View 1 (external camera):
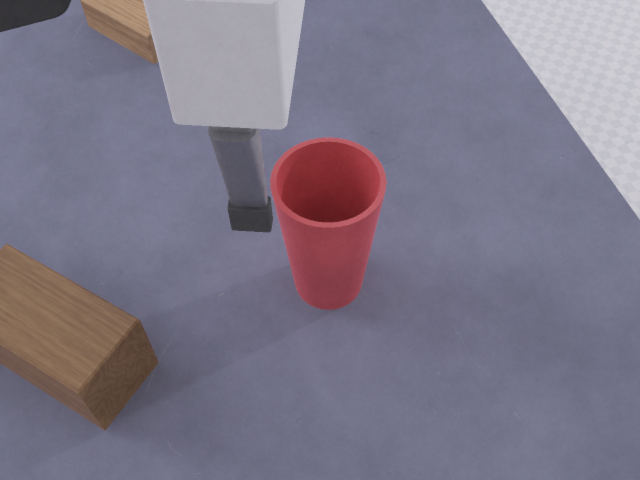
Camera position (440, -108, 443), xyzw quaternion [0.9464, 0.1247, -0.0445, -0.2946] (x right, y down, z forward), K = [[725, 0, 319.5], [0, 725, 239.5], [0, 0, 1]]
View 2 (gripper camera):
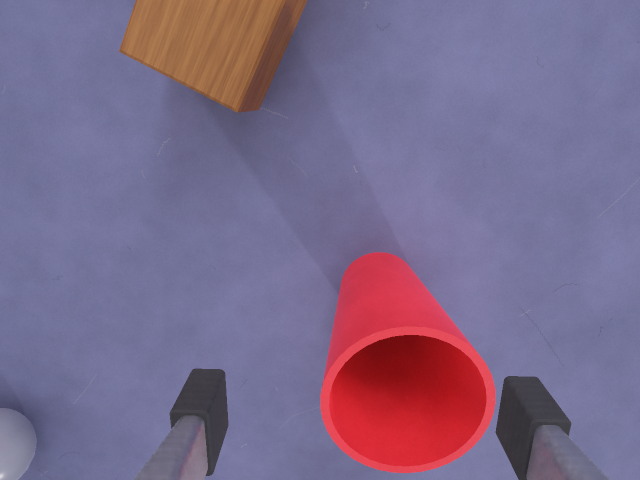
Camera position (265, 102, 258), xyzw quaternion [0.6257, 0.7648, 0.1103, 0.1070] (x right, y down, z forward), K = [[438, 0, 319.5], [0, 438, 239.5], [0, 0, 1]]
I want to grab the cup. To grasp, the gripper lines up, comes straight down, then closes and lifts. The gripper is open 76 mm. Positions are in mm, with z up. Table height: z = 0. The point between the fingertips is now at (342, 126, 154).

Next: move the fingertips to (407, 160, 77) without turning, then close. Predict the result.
It slips out as the fingers close.

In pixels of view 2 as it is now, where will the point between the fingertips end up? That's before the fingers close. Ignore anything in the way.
(388, 420)
